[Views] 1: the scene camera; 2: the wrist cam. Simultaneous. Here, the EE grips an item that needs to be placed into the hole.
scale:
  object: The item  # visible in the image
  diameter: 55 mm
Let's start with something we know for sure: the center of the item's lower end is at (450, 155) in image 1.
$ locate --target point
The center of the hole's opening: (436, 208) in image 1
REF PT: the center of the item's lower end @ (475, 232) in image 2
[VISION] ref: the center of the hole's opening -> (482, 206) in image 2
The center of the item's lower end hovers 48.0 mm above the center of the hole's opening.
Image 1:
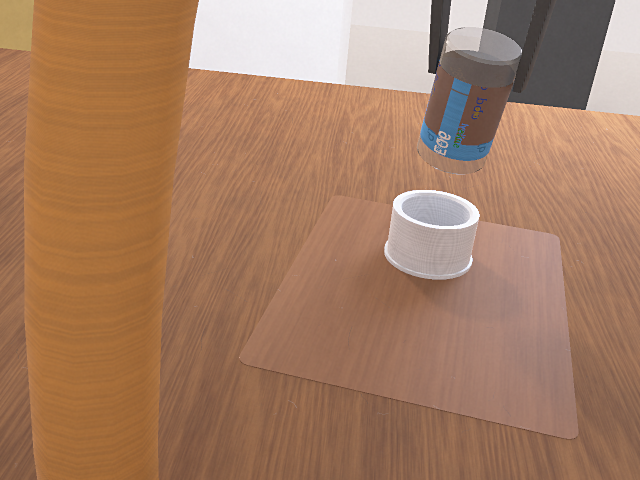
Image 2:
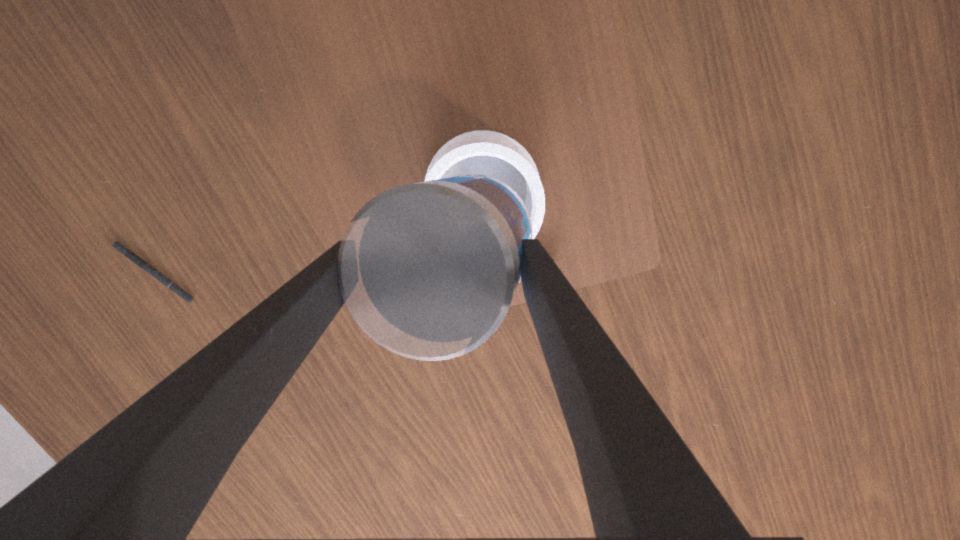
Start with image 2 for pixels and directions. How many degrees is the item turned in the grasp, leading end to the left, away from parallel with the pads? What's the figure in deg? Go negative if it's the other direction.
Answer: -9
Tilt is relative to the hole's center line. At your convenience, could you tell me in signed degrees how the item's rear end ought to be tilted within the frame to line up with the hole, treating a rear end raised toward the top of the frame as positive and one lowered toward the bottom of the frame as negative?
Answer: -9°
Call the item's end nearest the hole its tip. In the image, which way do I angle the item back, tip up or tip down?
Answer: Tip up
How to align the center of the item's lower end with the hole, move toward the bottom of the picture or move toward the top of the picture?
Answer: up
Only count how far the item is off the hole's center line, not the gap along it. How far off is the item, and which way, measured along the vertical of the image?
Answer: 0.9 mm toward the bottom
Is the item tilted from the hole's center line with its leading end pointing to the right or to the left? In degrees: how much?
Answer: right, 9 degrees
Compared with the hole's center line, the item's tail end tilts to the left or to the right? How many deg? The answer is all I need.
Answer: left, 9 degrees
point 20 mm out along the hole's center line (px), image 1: (440, 186)
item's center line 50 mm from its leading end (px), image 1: (467, 99)
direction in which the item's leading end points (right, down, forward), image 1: [-0.13, 0.74, 0.66]
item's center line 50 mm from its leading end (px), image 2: (453, 250)
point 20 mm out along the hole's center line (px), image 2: (482, 215)
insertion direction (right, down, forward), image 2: [0.00, -0.36, 0.93]
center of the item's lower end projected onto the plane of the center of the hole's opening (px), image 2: (476, 208)
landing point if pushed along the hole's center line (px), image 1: (440, 209)
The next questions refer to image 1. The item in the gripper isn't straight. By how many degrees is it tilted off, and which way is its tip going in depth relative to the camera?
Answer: 11°, tip away from the camera
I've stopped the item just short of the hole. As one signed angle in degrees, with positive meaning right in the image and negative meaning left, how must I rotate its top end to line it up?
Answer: -6°
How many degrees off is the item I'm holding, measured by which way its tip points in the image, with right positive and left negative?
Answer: -6°
